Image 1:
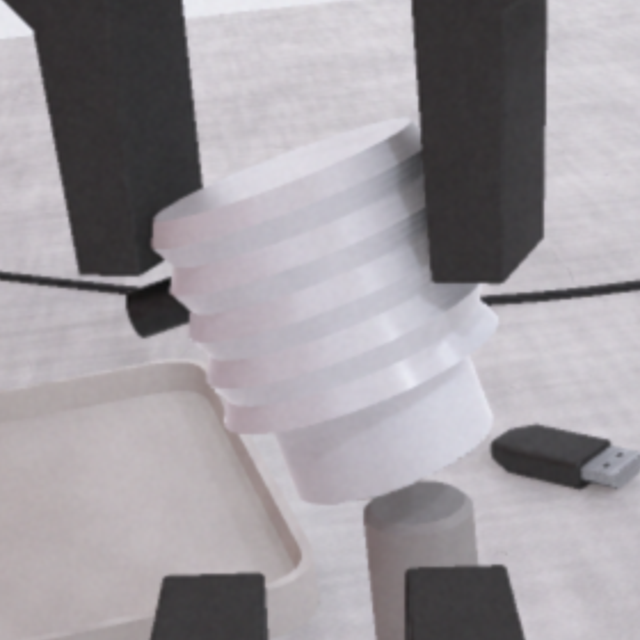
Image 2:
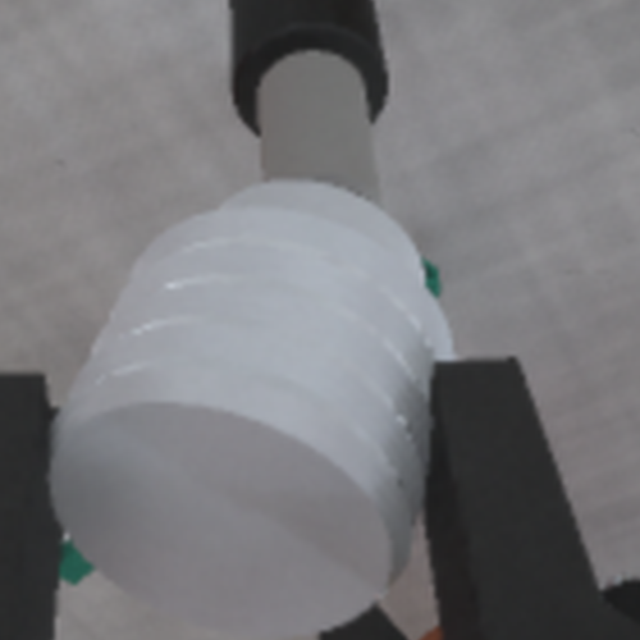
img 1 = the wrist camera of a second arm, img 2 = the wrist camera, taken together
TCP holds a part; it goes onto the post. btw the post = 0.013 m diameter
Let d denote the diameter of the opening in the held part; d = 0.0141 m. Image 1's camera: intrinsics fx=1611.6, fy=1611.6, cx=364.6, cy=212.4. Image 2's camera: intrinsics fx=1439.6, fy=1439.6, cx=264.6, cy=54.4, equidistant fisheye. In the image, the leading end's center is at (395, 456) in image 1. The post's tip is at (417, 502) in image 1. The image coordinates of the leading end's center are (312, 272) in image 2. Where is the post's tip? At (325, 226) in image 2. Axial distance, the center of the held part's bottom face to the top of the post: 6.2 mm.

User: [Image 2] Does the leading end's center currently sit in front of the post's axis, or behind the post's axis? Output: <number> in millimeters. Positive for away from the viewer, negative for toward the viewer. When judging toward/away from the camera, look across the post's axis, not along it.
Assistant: 1
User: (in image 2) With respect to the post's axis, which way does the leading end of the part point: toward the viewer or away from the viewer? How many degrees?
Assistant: Away, 2.6°
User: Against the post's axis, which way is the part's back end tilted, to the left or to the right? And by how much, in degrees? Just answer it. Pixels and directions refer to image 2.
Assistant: Left, 16.6°
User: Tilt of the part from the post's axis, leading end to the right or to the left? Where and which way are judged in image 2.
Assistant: Right
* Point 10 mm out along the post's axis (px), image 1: (410, 423)
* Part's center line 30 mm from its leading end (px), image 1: (301, 217)
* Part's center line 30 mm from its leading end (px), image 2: (234, 480)
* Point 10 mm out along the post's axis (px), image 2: (332, 288)
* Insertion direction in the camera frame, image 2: [-0.03, -0.54, 0.84]
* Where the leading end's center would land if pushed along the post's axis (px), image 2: (308, 234)
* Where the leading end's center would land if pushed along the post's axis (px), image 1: (400, 505)
